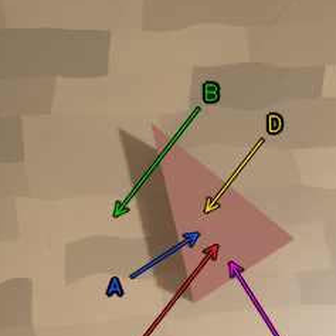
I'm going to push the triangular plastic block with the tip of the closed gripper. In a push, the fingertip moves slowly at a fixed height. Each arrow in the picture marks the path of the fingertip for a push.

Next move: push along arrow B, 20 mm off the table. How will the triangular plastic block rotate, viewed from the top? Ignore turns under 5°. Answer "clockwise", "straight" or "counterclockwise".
counterclockwise
